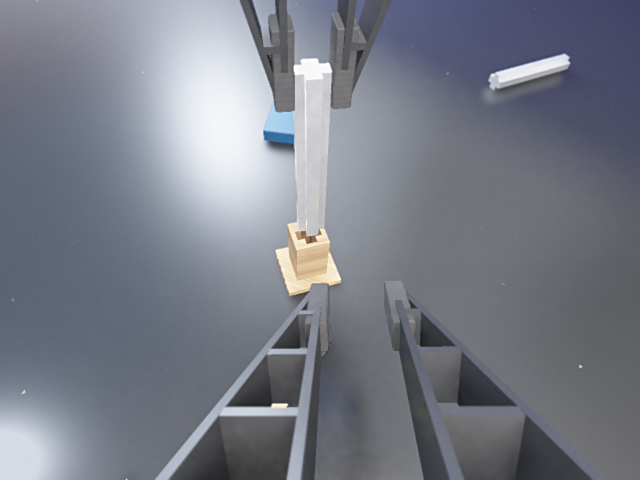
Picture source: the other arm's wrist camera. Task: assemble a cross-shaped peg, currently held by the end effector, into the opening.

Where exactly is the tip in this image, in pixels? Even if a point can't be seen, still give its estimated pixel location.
x=310, y=225
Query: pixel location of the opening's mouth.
x=308, y=233
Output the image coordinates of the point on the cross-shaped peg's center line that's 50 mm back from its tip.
x=311, y=154
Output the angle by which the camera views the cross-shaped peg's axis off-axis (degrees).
40°
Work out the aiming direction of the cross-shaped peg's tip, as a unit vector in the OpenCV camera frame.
[-0.02, 0.62, 0.79]
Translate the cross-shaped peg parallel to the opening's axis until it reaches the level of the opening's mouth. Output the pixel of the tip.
x=310, y=234
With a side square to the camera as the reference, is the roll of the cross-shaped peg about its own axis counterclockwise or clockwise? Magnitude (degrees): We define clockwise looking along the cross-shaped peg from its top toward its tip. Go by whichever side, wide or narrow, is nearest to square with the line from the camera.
Counterclockwise, 9°
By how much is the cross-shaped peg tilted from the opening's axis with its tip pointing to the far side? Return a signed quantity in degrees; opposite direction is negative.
-1
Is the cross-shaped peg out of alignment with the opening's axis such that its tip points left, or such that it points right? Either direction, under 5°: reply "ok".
ok
